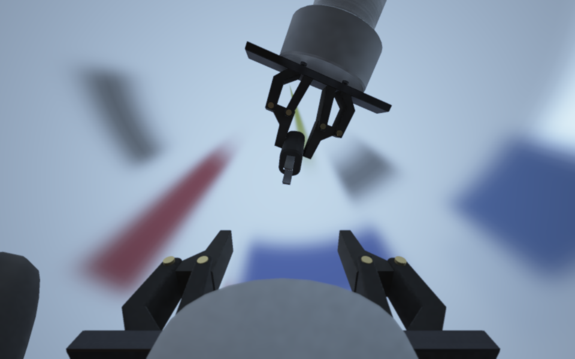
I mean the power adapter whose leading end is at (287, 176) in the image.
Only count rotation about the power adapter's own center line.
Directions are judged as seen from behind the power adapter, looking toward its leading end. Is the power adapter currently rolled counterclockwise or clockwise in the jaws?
clockwise
